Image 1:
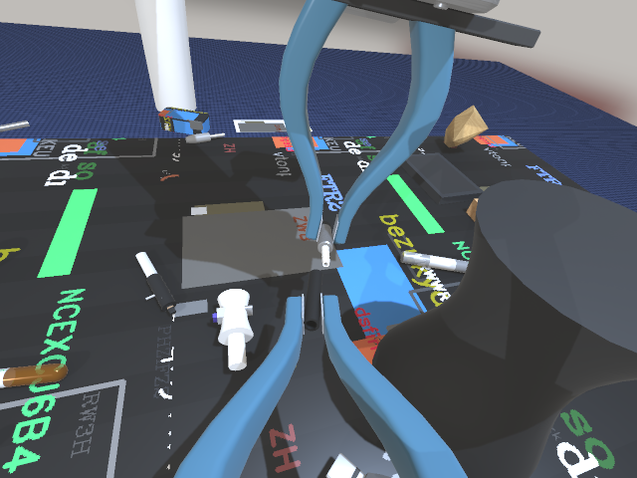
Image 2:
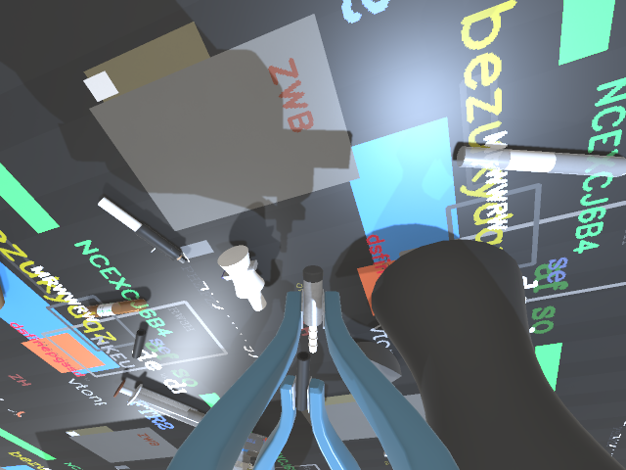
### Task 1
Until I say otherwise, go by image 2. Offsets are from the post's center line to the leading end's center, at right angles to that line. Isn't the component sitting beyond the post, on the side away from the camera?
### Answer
Yes
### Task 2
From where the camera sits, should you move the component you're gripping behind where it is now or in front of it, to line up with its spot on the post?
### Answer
In front
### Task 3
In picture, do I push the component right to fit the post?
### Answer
Yes
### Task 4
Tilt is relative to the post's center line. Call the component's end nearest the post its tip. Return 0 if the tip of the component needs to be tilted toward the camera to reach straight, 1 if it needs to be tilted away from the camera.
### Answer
1
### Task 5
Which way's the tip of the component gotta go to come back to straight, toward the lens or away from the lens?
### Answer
Away
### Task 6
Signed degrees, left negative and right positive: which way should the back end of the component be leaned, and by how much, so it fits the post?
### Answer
+3°
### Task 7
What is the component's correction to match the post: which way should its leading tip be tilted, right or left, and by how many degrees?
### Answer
Left, 3 degrees
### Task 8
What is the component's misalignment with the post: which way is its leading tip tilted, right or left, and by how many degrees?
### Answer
Right, 3 degrees
